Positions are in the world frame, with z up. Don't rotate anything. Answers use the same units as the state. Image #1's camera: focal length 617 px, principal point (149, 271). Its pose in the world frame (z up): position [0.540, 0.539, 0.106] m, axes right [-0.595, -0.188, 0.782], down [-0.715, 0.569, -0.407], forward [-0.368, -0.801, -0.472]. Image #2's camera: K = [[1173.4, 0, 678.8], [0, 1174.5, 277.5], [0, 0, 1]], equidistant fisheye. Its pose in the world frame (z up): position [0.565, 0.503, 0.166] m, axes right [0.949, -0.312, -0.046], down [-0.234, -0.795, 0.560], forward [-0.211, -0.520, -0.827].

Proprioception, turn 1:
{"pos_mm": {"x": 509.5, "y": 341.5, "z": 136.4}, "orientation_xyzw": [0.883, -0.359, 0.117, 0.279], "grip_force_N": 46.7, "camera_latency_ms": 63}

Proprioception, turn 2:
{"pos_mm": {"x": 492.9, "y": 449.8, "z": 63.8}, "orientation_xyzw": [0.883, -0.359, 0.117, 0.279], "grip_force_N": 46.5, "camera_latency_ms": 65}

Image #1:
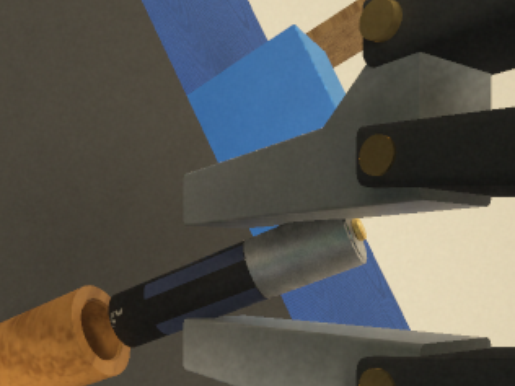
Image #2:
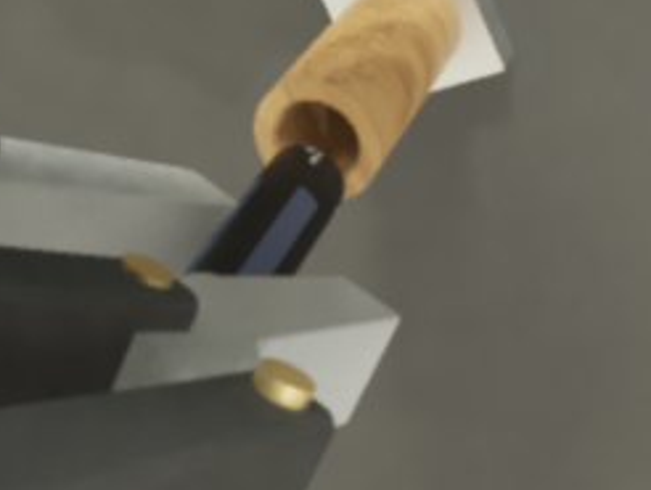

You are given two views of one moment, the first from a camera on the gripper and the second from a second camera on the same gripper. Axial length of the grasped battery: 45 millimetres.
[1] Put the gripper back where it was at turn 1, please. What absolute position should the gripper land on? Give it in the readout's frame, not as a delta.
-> {"x": 509.5, "y": 341.5, "z": 136.4}
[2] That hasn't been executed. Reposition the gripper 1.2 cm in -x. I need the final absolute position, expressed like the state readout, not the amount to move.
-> {"x": 480.9, "y": 449.8, "z": 63.8}
